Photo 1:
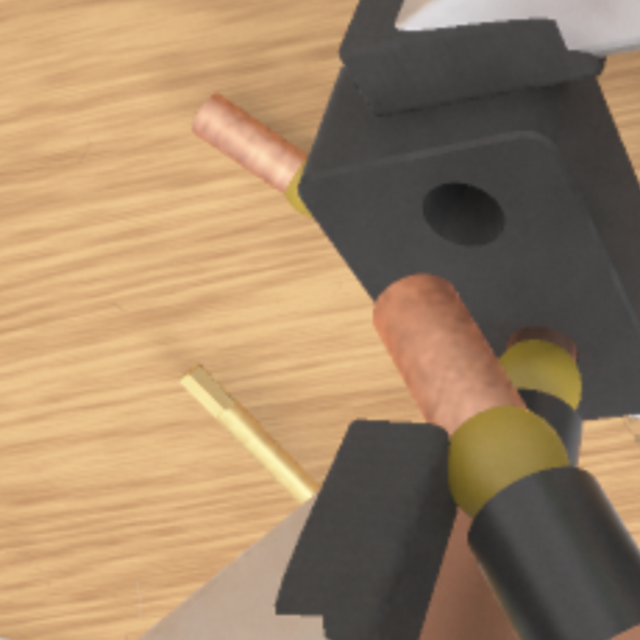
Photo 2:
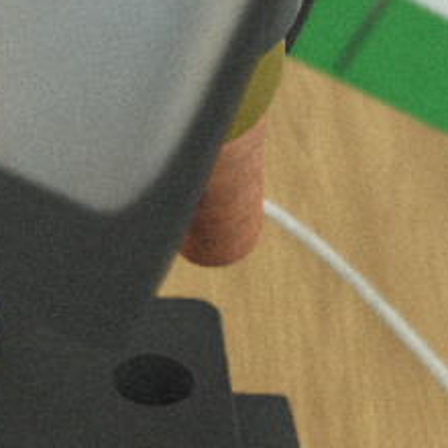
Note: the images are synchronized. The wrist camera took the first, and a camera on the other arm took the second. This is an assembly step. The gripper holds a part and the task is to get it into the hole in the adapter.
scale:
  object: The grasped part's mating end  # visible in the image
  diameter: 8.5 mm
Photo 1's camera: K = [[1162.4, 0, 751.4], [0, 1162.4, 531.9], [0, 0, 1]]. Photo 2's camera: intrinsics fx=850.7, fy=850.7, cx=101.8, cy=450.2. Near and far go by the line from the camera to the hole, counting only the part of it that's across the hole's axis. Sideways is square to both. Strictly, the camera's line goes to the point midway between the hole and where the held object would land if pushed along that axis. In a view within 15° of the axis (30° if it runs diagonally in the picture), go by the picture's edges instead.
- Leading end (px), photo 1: [414, 307]
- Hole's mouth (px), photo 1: [463, 215]
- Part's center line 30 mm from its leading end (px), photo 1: [547, 538]
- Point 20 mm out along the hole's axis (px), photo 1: [430, 352]
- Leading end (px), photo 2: [215, 228]
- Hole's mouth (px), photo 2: [153, 379]
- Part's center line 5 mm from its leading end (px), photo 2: [213, 198]
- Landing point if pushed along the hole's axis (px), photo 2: [194, 381]
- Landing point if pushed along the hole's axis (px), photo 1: [446, 183]
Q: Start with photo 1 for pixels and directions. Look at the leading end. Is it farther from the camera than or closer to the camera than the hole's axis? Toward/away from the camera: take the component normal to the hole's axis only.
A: Closer
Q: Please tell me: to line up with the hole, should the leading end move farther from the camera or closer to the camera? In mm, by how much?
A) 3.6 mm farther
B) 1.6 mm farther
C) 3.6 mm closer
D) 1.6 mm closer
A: A
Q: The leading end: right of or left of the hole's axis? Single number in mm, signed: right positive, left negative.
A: -2.5
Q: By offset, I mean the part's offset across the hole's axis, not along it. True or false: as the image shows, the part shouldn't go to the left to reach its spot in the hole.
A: True
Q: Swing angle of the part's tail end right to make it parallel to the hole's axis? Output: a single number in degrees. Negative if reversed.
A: -31
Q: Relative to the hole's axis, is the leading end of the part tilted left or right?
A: Left
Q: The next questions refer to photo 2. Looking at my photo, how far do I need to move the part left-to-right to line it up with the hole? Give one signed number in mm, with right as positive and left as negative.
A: -4.4 mm
